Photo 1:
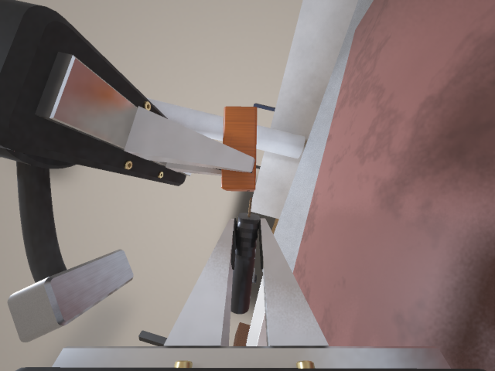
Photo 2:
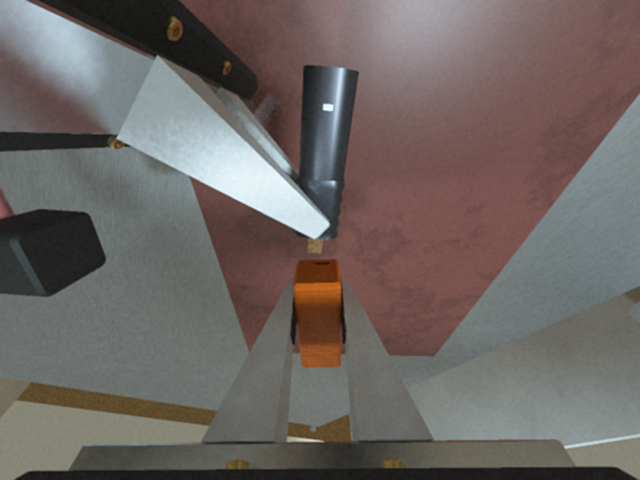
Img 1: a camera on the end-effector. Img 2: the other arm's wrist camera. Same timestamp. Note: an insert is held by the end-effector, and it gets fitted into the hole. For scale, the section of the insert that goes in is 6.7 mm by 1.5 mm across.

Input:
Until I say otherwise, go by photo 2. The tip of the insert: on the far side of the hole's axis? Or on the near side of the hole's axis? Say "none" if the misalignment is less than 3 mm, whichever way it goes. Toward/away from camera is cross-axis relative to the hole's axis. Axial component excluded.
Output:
none
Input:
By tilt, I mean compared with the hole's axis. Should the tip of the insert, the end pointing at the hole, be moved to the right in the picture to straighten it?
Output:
Yes
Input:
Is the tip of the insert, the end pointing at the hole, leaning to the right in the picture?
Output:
No
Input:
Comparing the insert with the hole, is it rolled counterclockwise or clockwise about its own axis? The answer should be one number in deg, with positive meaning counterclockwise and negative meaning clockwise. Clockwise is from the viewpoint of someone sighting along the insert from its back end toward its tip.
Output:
0
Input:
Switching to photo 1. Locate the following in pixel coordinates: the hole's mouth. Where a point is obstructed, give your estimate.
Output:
x=248, y=190
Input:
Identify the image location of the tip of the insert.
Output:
x=251, y=198
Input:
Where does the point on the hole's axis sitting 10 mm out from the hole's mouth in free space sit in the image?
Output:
x=247, y=206
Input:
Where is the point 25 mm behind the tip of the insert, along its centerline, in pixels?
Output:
x=246, y=238
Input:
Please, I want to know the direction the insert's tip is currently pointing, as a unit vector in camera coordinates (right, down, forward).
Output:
[0.11, -0.99, -0.04]
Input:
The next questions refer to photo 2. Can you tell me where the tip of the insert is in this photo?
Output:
x=314, y=252
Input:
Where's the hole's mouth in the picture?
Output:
x=322, y=263
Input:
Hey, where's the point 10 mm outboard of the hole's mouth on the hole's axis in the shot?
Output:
x=321, y=243
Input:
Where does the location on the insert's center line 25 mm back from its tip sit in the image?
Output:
x=319, y=199
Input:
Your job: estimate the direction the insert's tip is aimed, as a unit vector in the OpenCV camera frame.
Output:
[-0.09, 0.85, 0.52]
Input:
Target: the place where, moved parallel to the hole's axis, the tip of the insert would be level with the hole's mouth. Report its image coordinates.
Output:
x=314, y=261
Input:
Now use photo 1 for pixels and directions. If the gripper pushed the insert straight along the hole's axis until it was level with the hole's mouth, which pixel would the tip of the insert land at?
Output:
x=251, y=190
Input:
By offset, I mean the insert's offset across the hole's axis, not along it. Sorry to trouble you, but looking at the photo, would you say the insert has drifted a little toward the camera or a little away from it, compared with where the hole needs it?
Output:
toward
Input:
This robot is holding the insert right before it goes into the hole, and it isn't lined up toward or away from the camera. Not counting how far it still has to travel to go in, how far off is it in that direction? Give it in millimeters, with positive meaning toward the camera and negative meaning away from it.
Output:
+4 mm
